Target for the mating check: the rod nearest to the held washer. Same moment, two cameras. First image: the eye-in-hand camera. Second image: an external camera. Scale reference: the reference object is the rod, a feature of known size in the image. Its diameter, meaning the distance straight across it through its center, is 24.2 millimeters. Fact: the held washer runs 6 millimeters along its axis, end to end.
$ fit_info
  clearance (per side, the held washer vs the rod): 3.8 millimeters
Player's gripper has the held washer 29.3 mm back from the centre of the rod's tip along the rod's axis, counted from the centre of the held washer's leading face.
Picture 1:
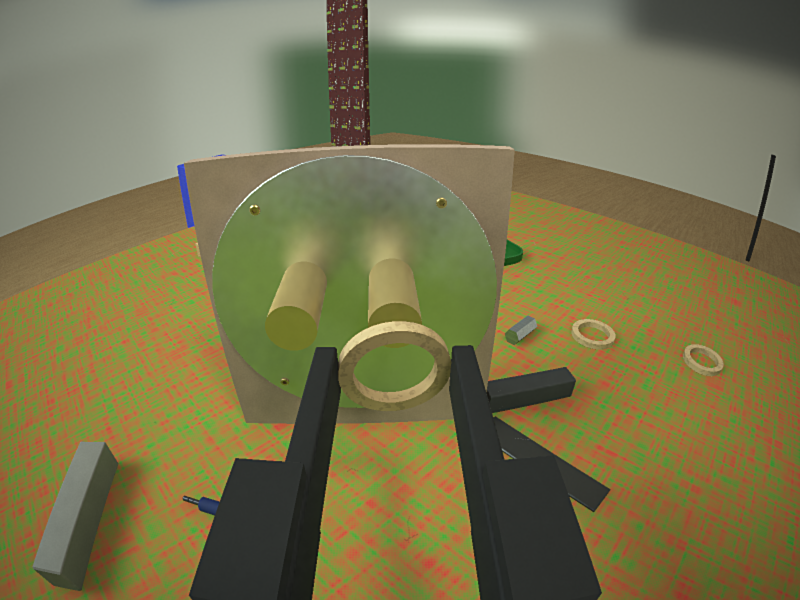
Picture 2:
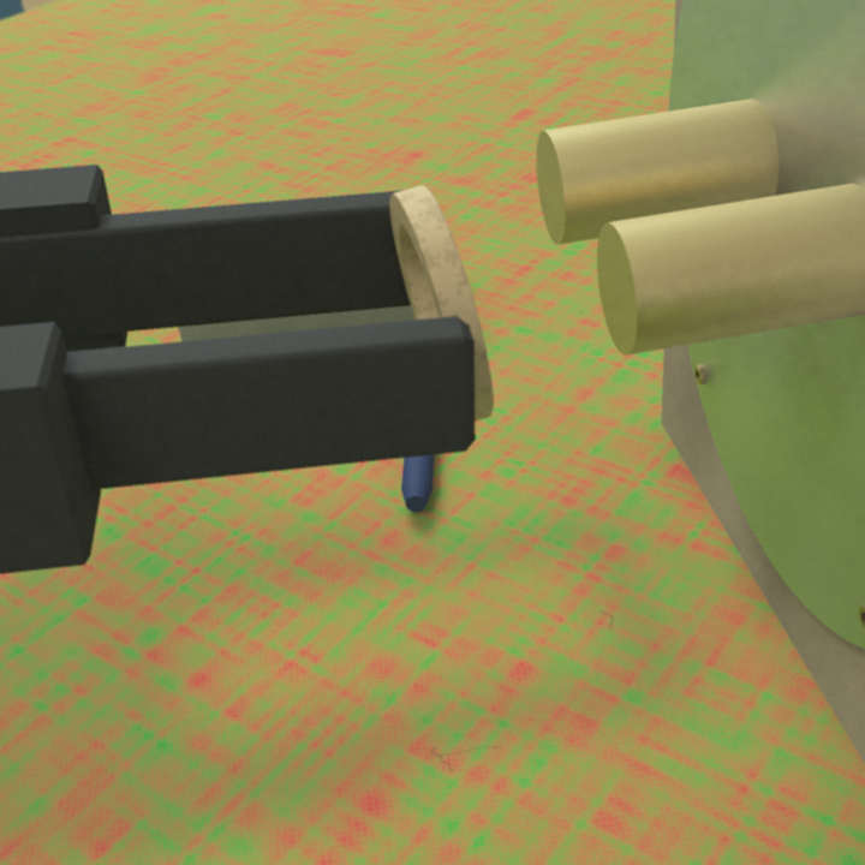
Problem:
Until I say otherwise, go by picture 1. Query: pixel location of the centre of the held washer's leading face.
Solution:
[393, 364]

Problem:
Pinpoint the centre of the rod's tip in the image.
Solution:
[395, 326]

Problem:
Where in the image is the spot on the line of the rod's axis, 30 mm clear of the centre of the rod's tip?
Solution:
[398, 369]

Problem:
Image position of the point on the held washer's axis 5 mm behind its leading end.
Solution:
[395, 373]

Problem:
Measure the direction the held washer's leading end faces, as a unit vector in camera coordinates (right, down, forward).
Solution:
[-0.12, -0.58, 0.81]

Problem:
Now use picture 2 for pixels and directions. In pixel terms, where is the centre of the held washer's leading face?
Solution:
[455, 302]

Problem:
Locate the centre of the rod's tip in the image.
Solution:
[616, 289]

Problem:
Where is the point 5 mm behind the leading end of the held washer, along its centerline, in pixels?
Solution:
[428, 310]

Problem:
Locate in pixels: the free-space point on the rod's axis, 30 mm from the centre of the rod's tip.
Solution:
[453, 316]

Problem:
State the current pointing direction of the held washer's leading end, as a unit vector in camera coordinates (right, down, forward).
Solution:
[0.95, -0.29, 0.09]

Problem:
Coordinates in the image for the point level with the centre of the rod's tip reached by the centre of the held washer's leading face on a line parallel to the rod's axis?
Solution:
[613, 276]

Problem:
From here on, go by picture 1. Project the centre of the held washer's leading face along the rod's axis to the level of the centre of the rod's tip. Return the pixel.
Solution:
[391, 323]

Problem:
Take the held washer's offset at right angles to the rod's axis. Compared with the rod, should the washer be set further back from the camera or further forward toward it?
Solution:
Further back

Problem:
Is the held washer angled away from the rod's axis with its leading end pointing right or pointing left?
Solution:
Left

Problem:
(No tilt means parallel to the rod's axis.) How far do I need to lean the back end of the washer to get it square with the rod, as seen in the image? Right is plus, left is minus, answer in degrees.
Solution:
-4°

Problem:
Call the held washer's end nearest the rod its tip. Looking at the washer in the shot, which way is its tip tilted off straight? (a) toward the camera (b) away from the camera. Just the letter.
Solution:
a

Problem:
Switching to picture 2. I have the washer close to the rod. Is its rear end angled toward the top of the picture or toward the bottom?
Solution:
Bottom
